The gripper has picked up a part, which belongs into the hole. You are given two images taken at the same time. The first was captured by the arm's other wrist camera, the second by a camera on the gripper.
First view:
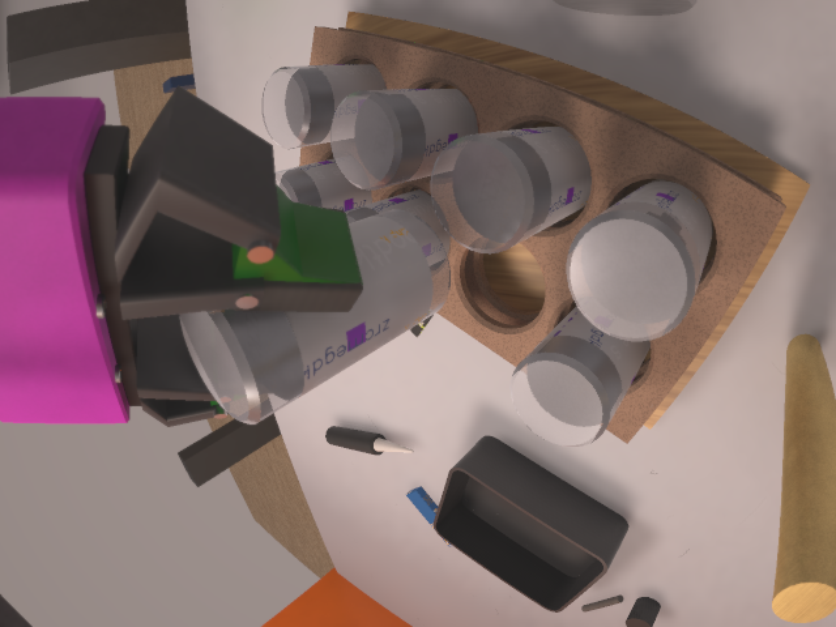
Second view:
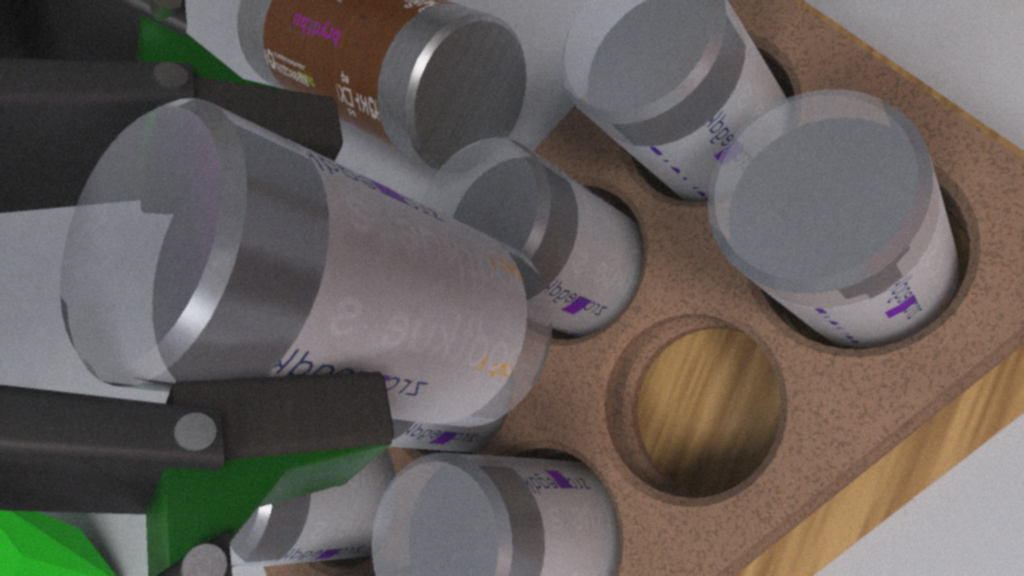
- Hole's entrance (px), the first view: (498, 284)
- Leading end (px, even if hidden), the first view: (408, 263)
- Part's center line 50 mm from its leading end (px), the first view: (287, 321)
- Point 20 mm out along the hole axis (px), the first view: (473, 300)
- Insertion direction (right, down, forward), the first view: [0.64, -0.38, 0.67]
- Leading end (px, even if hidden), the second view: (476, 333)
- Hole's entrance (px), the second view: (684, 402)
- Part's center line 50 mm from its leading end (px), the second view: (284, 277)
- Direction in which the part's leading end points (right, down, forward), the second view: [0.54, 0.22, 0.81]
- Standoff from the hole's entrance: 5.24 cm
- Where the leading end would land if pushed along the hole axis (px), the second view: (593, 367)
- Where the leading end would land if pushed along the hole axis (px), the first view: (489, 226)

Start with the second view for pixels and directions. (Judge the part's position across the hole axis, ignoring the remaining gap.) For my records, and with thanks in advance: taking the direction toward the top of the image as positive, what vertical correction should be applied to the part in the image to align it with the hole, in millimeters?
-2.4 mm

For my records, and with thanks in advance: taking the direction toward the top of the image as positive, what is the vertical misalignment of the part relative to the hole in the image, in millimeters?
+2.4 mm

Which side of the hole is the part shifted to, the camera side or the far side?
The far side, 26.1 mm.

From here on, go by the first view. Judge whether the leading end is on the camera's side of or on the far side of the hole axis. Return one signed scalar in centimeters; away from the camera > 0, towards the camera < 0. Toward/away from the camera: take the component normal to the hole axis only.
-1.10

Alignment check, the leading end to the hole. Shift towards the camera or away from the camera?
Away
